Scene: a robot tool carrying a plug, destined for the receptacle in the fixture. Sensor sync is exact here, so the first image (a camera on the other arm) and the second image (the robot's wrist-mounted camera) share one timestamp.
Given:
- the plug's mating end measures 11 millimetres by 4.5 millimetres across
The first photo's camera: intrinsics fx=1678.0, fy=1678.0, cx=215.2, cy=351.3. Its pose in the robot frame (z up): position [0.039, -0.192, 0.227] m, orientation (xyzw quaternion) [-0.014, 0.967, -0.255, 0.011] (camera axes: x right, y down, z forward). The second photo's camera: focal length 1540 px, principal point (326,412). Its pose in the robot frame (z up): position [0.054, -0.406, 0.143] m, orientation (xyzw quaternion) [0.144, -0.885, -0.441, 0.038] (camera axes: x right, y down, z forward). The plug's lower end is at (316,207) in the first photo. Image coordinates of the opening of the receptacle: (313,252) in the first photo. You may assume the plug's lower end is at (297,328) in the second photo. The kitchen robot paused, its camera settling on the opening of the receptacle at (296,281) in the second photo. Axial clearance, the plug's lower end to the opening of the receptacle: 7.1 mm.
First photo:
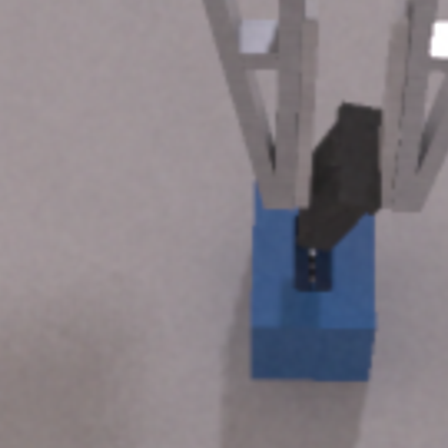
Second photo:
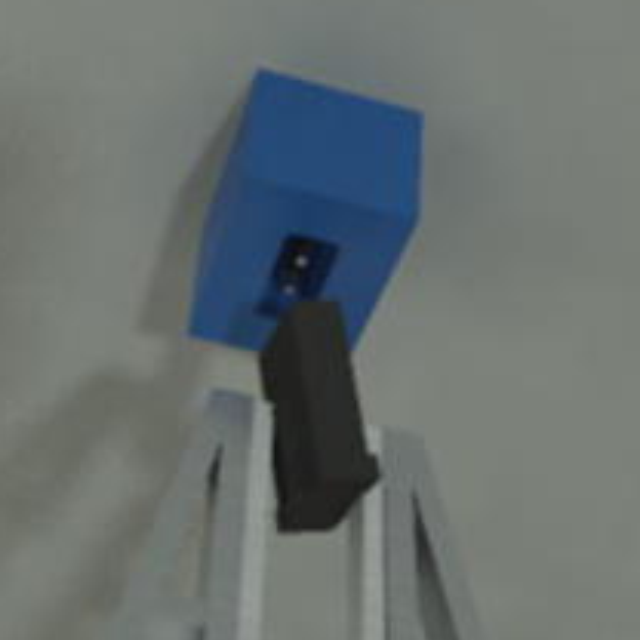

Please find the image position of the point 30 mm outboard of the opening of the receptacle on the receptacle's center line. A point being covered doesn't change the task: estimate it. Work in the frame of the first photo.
(323,103)
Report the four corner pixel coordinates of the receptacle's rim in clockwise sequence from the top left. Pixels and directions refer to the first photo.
(294,214), (333,214), (333,291), (293,291)
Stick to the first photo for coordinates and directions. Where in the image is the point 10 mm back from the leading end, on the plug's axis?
(343,176)
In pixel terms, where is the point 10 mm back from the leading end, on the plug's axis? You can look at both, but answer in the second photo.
(315,437)
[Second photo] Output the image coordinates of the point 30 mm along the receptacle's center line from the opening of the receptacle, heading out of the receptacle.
(268,569)
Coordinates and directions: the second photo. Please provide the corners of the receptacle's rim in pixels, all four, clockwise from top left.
(287,231), (342,245), (305,327), (253,314)
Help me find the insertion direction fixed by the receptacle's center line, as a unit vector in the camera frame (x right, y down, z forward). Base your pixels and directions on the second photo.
[0.06, -0.79, 0.61]
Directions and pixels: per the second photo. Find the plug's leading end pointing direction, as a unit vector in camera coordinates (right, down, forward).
[-0.16, -0.92, 0.37]
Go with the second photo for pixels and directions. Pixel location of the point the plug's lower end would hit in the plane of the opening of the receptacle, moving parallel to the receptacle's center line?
(303,267)
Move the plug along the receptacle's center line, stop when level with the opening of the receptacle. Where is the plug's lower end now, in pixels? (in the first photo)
(313,239)
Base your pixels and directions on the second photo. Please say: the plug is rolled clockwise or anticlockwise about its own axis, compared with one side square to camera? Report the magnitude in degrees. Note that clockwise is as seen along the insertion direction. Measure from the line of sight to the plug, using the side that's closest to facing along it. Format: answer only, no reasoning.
21° clockwise
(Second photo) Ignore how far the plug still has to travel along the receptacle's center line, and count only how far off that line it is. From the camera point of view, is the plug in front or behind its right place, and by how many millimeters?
In front, 1.8 mm
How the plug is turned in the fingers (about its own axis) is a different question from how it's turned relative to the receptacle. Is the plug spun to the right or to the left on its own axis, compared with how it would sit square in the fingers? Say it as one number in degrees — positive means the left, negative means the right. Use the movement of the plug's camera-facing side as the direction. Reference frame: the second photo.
-2
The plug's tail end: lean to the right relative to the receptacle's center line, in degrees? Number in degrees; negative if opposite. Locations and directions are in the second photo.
14
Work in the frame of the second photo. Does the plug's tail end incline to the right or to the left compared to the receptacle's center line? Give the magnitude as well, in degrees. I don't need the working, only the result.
14° right
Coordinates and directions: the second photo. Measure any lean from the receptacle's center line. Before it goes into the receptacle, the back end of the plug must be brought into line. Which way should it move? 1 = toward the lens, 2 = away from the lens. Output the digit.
1
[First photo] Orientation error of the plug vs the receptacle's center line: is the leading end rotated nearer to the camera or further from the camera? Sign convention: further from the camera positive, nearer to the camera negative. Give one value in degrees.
11
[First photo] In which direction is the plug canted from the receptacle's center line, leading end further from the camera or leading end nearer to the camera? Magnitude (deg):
11° further
